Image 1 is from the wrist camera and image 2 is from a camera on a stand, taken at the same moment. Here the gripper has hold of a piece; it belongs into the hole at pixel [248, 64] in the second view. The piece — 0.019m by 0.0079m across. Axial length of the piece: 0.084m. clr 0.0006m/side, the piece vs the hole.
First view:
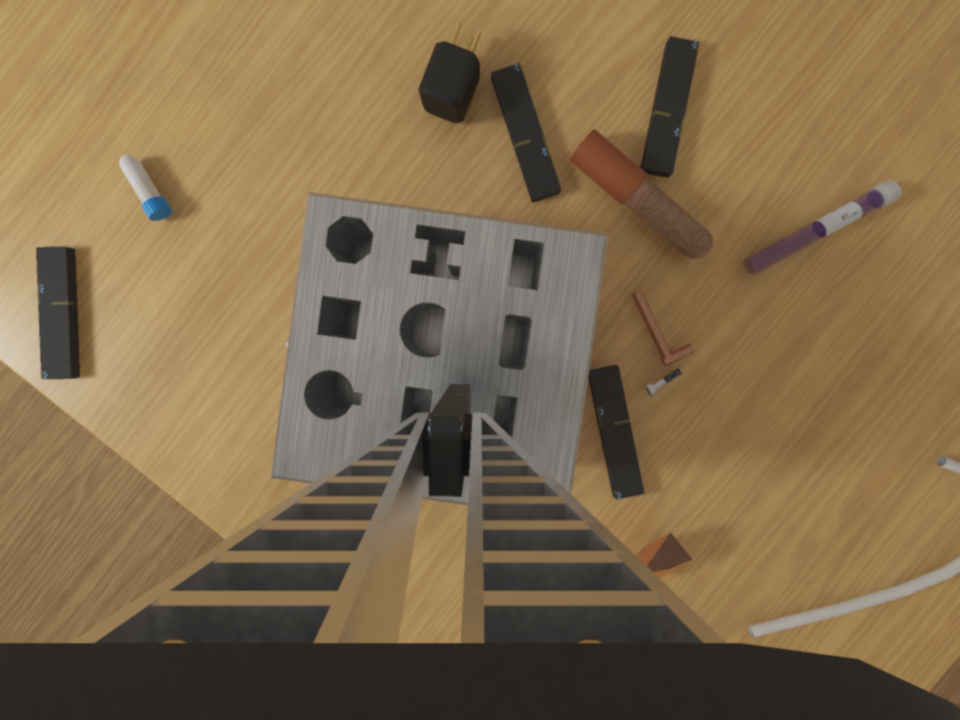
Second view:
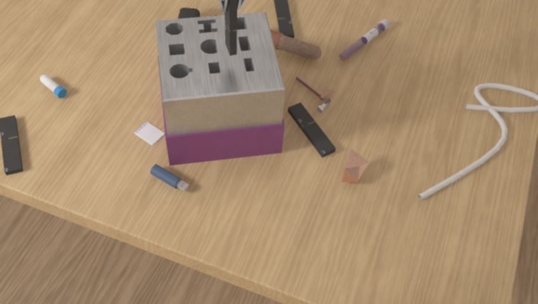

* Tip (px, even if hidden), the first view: (460, 408)
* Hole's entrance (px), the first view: (504, 419)
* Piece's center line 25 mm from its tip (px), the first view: (457, 418)
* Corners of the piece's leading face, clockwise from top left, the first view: (451, 385), (468, 385), (468, 430), (451, 430)
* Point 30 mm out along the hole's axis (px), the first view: (507, 431)
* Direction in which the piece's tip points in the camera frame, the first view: [0.01, -0.03, 1.00]
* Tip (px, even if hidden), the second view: (231, 49)
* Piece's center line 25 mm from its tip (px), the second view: (230, 32)
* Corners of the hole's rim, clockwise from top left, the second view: (243, 58), (251, 57), (254, 70), (246, 71)
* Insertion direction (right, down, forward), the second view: [-0.05, 0.59, 0.81]
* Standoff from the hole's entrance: 21 mm
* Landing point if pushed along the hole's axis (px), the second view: (231, 63)
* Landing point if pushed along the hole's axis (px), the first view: (462, 402)

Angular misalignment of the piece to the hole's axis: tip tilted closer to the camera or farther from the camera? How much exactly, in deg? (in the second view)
0 degrees

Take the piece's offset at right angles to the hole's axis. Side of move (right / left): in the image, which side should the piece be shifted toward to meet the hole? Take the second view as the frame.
Right

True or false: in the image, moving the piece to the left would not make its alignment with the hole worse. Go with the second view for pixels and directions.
False

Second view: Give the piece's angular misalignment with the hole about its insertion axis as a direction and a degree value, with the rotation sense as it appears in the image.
anticlockwise 8 deg

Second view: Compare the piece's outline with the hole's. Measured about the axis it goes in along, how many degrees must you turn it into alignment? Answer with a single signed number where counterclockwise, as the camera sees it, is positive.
-8 degrees

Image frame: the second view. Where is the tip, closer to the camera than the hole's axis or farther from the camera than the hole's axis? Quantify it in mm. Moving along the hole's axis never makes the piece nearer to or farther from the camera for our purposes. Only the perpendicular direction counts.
2 mm farther

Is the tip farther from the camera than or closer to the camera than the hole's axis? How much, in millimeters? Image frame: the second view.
2 mm farther

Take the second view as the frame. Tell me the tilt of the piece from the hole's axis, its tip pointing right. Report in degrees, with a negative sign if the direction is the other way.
0

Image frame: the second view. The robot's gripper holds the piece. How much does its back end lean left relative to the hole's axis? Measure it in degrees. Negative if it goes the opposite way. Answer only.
0

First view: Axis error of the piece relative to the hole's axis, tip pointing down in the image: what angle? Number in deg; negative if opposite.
0
